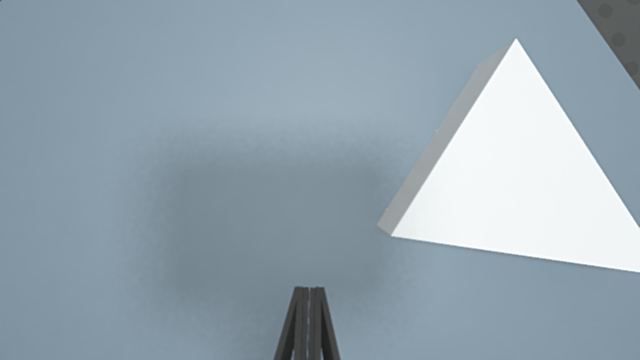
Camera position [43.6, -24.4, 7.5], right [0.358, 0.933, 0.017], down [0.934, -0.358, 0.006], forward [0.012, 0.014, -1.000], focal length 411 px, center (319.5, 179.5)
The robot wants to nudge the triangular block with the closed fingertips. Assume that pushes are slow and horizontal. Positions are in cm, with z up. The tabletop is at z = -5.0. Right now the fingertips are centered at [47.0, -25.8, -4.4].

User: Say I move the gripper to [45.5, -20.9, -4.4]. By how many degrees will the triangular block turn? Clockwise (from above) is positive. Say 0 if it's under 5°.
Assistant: 27

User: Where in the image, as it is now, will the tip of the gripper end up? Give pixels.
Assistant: [447, 196]

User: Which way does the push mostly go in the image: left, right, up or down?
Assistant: right
